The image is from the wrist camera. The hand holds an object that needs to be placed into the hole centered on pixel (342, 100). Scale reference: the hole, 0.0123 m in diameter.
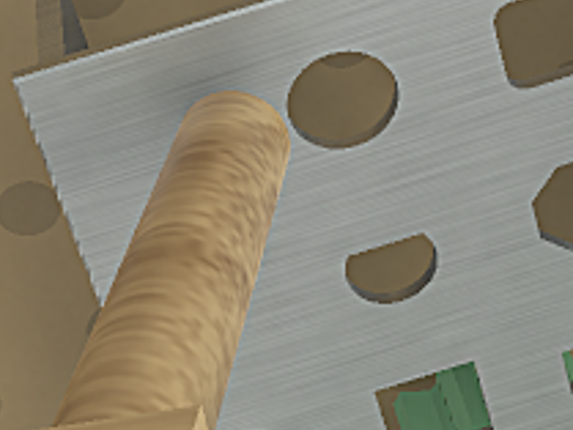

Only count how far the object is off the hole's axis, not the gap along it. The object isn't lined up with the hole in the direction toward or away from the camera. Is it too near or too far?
Too near
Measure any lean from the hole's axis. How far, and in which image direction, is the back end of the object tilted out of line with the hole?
14° to the left
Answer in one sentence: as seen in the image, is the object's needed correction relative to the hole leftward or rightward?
Its needed correction is rightward.
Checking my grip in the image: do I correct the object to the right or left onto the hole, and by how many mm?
Right, 12.2 mm
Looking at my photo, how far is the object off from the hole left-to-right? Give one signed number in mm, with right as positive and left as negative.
-12.2 mm
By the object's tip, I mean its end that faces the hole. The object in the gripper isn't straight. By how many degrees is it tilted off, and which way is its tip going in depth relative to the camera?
12°, tip away from the camera
